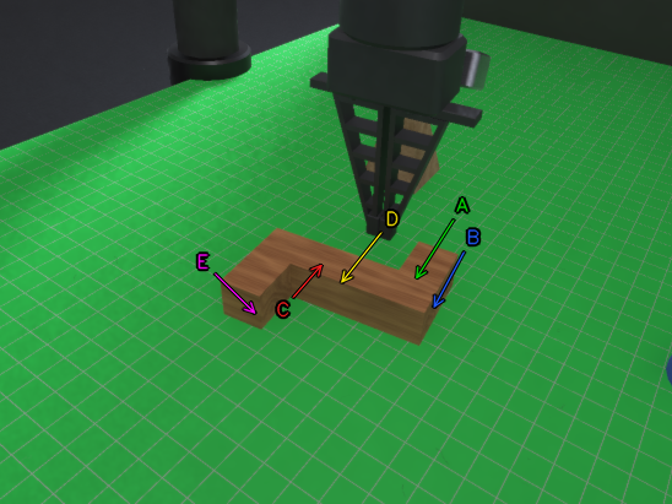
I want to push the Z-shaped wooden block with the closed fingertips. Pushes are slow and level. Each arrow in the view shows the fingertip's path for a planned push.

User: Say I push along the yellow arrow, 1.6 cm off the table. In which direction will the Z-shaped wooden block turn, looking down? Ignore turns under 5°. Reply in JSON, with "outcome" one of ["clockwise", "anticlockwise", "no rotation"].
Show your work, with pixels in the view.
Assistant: The push goes from (381, 232) to (342, 281).
In the view, it goes mostly down.
The center of mass is at (344, 283).
The push's line passes through the center of mass.
Pushing down, through the center of mass, slides it with almost no turn.
Answer: {"outcome": "no rotation"}
